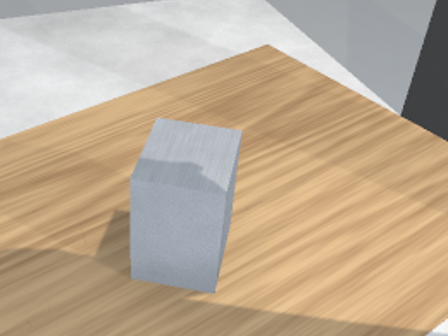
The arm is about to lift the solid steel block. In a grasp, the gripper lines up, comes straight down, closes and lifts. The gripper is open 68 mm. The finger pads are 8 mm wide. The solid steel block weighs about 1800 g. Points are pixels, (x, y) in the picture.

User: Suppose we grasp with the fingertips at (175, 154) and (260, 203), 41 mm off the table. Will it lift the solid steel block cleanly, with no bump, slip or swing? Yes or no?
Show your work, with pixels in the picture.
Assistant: Way in: clear.
The fingers overlap it by 33 mm from their tips.
They meet a corner or a slope.
That's too steep for friction to hold.
Answer: No
